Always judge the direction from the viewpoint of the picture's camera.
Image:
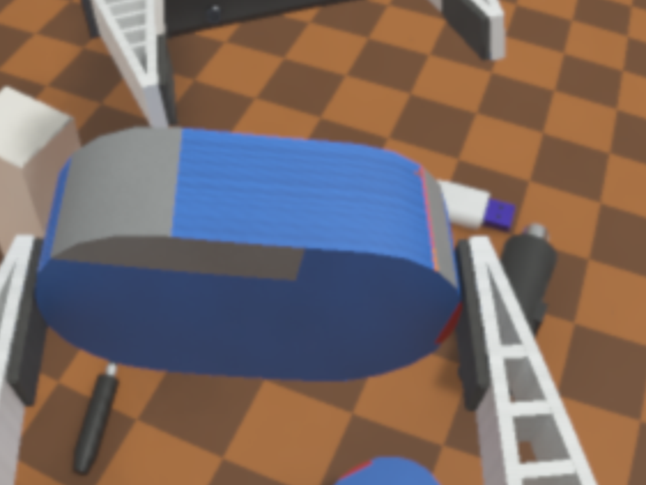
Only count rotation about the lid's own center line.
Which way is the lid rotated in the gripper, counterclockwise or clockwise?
Clockwise
